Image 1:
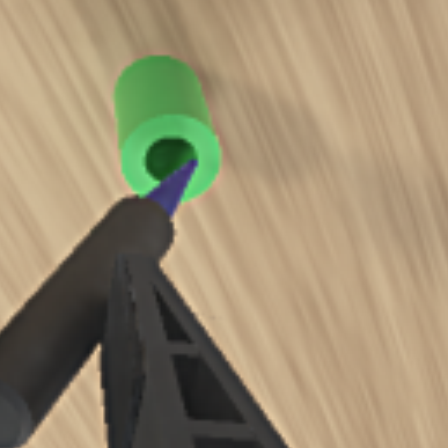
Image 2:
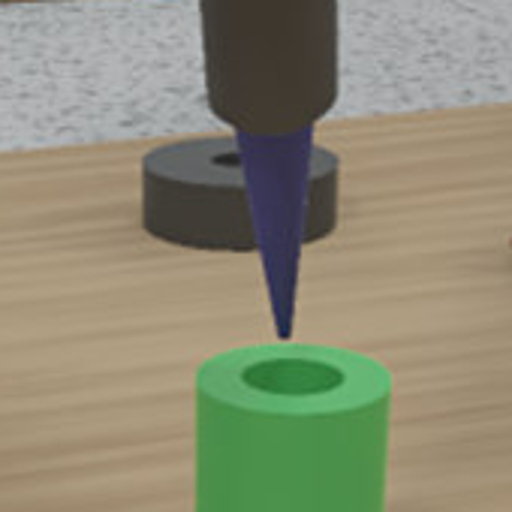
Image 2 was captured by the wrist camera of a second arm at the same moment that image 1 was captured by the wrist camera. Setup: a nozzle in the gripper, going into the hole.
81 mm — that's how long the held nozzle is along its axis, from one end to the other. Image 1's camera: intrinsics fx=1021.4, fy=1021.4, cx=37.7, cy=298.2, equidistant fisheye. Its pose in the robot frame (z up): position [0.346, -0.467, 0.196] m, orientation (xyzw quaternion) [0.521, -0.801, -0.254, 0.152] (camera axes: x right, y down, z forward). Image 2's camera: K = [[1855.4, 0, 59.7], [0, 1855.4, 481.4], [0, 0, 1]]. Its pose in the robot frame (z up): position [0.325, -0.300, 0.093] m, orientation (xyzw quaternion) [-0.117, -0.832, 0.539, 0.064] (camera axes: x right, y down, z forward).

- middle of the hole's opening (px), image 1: (171, 160)
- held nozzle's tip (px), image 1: (194, 162)
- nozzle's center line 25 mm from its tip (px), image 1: (147, 219)
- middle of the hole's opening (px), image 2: (293, 376)
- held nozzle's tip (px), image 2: (284, 335)
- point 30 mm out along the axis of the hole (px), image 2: (303, 55)
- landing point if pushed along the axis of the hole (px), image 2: (283, 361)
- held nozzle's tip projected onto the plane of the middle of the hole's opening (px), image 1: (192, 155)

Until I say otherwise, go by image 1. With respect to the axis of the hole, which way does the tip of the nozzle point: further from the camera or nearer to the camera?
further

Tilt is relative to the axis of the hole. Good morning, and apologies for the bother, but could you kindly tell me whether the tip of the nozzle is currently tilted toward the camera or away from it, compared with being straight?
Away

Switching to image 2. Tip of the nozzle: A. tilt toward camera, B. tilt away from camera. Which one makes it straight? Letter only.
A
